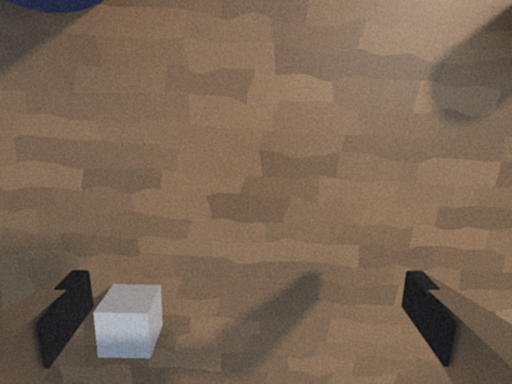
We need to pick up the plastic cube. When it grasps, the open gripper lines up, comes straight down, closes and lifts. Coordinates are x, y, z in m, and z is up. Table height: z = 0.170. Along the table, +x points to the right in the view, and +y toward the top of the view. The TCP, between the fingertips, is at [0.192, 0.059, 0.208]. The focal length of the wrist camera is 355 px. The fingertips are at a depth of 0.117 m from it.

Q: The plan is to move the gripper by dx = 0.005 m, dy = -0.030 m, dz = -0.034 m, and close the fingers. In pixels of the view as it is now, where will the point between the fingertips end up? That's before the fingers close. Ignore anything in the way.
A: [259, 307]

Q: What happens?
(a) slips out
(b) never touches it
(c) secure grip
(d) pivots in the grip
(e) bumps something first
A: e

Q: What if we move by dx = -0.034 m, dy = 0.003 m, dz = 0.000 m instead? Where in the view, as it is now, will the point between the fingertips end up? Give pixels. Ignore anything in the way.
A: [143, 282]

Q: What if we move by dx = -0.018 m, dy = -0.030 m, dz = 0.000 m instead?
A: [198, 364]

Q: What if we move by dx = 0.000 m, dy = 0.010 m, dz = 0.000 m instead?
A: [248, 261]
